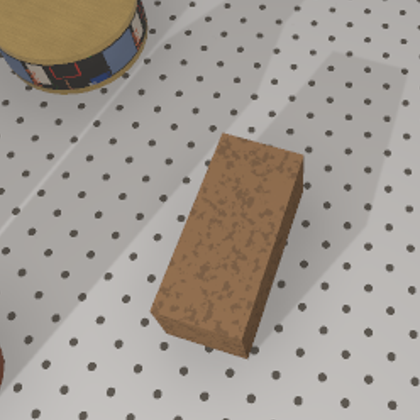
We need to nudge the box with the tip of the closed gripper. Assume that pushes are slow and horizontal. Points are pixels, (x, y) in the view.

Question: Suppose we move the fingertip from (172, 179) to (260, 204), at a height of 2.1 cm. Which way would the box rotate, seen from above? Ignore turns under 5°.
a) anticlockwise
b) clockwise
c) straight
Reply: b
